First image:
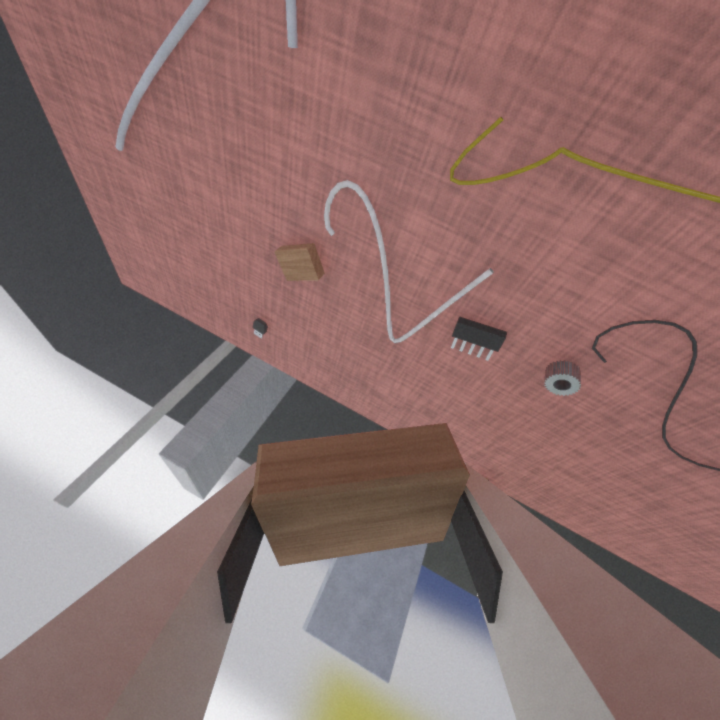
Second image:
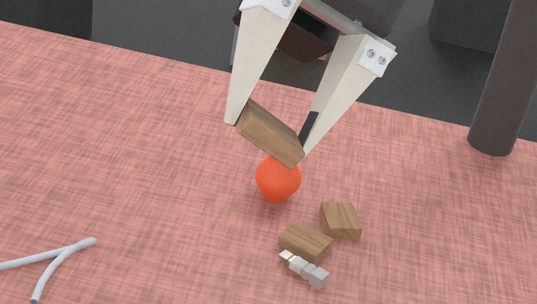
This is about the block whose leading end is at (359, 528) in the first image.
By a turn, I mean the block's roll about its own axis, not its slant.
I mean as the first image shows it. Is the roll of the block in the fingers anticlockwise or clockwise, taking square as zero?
anticlockwise

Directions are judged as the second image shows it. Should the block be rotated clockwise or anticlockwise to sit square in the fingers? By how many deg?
8 degrees anticlockwise

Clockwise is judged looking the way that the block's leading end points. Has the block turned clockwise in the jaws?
no

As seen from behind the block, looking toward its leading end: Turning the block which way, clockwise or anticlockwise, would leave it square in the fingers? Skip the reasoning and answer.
clockwise
